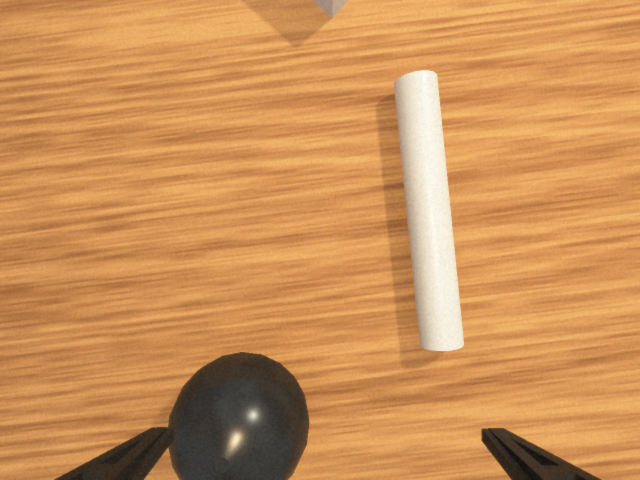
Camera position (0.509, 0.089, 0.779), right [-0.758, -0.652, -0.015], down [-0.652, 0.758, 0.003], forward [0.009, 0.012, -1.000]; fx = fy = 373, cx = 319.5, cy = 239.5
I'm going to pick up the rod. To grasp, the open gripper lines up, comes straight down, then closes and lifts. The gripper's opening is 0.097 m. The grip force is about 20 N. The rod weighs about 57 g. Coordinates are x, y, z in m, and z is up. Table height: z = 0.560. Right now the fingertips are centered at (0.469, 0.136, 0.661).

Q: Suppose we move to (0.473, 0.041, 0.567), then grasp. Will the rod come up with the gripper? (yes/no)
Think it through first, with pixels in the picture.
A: Open fingertips: (344, 216) and (516, 215)
Their height above the table: 0.007 m
Way in: clear.
The fingers overlap it by 0.017 m from their tips.
Width at the pads: 0.023 m
Once gripped, the pads press on it about 5° from head-on.
Weight: about 57 g
Center of mass: (428, 212), 0.002 m horizontally from the middle of where it's gripped
The pads can hold that.
Answer: yes

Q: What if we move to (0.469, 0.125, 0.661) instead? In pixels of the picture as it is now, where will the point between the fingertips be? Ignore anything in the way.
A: (348, 408)

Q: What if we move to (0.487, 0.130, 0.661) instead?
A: (295, 384)

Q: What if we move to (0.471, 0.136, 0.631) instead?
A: (322, 390)

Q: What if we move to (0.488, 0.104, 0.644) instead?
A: (342, 307)

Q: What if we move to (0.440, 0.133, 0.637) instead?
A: (388, 445)

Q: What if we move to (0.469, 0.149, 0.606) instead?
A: (307, 393)

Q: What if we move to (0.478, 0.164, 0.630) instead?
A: (262, 430)
